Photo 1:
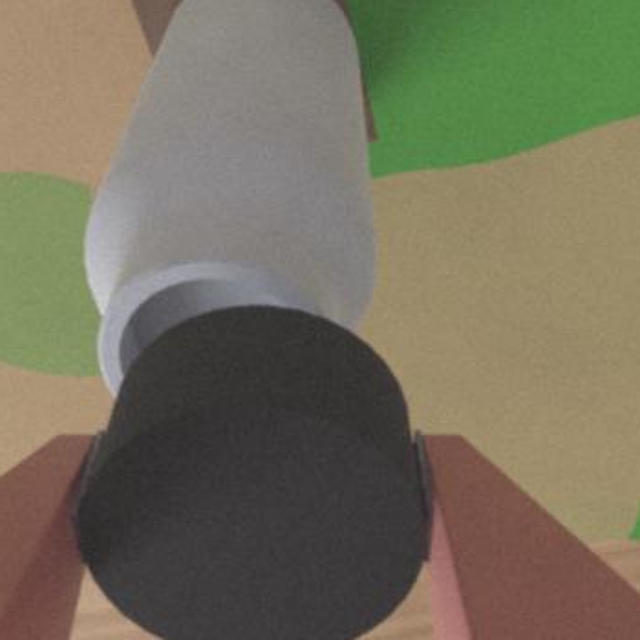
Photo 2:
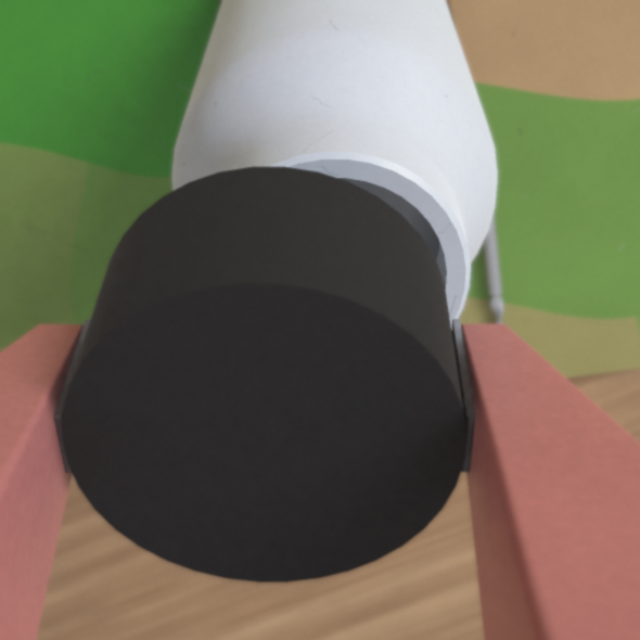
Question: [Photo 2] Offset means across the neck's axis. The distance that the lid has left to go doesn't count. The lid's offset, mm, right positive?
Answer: -6.4 mm
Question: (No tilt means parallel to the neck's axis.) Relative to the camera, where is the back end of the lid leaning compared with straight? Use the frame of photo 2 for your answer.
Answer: Away from the camera
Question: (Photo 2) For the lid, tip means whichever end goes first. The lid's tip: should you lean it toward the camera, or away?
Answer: away
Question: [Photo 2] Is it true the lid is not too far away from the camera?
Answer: Yes
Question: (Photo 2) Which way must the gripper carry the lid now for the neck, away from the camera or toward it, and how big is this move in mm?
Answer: Away from the camera, 1.8 mm.
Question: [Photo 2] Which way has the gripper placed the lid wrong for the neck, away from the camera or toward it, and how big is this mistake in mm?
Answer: Toward the camera, 1.8 mm.
